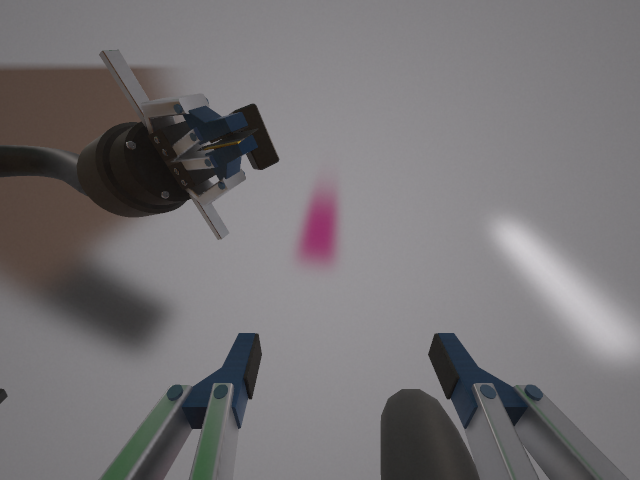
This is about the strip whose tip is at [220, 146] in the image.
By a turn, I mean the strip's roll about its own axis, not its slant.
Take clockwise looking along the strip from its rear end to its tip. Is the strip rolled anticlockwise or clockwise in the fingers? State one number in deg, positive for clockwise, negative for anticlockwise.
-8.7

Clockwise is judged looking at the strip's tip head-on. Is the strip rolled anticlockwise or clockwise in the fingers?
Clockwise
